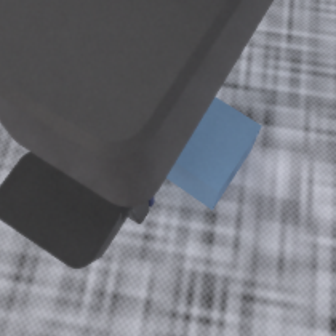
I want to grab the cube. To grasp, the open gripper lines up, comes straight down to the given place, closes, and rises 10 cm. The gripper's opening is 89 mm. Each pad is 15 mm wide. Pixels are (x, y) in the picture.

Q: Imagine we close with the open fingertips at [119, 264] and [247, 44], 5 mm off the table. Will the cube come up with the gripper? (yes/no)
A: yes
